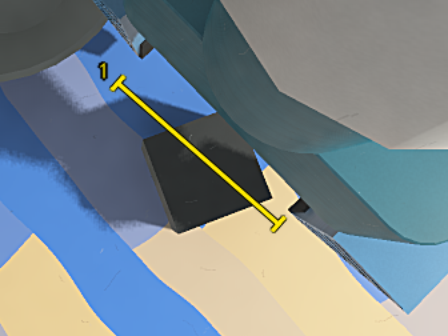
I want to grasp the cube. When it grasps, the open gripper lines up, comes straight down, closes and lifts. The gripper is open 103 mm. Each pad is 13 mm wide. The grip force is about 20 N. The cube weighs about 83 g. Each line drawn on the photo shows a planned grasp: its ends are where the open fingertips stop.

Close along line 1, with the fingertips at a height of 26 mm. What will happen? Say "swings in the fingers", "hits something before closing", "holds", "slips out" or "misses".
holds
